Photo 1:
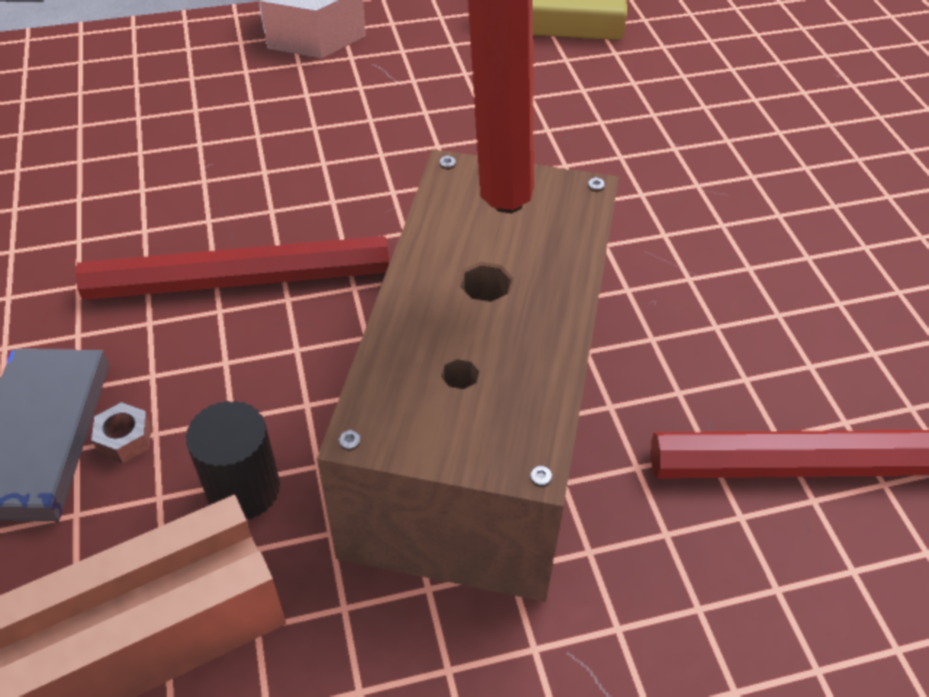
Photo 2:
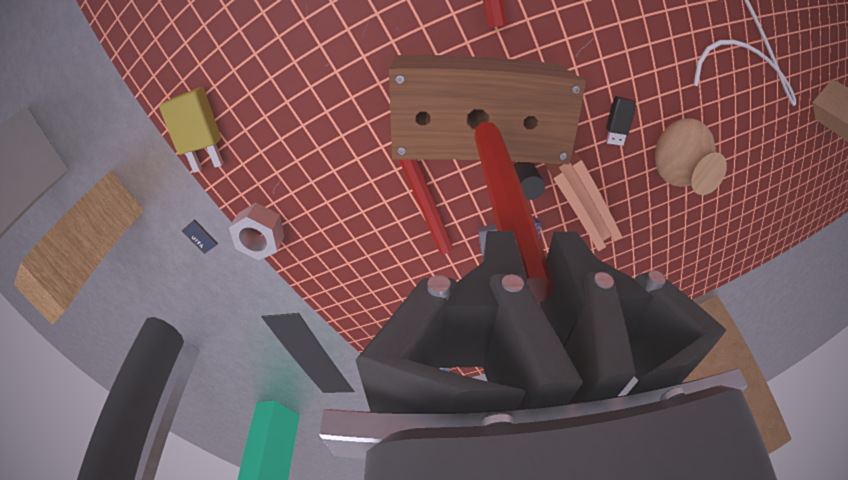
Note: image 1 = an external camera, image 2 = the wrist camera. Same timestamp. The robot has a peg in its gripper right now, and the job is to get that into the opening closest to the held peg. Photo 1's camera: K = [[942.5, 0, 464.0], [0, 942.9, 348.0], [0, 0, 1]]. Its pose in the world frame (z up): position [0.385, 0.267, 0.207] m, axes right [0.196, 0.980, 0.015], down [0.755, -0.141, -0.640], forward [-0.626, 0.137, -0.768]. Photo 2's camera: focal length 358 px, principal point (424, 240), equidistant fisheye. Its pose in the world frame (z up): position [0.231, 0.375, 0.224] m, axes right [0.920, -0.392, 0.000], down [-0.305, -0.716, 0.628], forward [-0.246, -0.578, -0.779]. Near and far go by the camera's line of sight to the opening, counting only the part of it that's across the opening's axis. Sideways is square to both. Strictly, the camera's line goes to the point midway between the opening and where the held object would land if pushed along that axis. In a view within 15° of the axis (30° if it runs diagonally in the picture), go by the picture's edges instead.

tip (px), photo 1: (507, 191)
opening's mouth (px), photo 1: (485, 281)
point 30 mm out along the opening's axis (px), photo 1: (490, 184)
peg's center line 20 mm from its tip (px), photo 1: (504, 114)
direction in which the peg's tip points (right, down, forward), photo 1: [0.06, 0.65, 0.76]
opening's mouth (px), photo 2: (478, 119)
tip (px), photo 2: (486, 133)
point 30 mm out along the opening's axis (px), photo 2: (486, 141)
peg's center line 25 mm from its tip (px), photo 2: (495, 161)
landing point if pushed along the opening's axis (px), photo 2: (478, 113)
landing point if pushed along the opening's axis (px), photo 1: (501, 283)

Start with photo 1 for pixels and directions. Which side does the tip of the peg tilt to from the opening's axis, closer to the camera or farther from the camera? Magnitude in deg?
1° closer

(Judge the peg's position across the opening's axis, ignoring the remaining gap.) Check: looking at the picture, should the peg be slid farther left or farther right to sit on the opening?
Farther left

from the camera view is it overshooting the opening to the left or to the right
to the right

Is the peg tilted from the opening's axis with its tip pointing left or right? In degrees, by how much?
4° right

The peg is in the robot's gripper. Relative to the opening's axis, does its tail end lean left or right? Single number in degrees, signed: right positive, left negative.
-4
